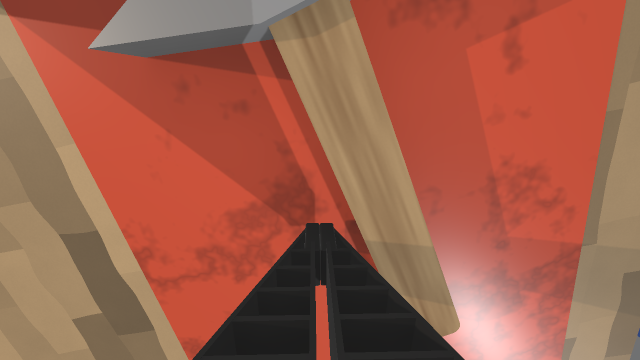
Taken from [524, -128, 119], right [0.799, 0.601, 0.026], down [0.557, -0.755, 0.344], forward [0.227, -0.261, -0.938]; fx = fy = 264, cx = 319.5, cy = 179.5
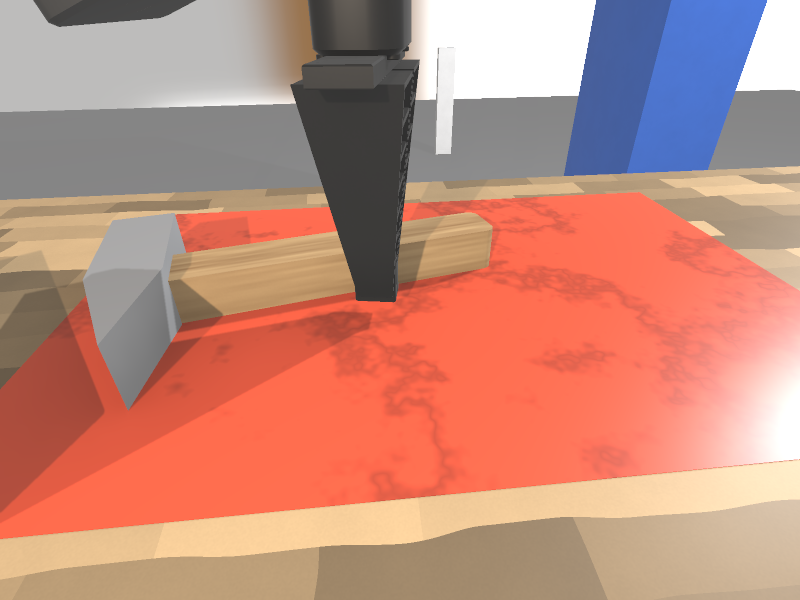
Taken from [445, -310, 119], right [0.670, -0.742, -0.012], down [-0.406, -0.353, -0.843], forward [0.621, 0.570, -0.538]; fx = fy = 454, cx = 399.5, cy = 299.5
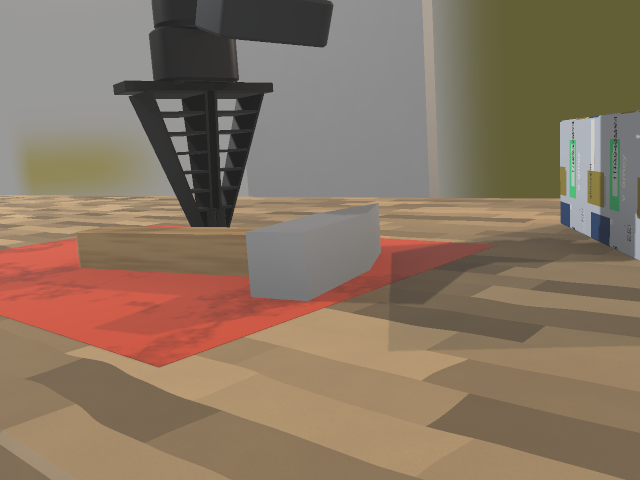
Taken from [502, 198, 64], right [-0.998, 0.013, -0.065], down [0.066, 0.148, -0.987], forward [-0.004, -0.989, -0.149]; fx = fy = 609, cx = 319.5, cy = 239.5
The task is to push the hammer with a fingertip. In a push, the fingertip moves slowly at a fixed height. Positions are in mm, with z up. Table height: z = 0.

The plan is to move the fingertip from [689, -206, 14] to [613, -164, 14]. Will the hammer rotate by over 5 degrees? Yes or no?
No
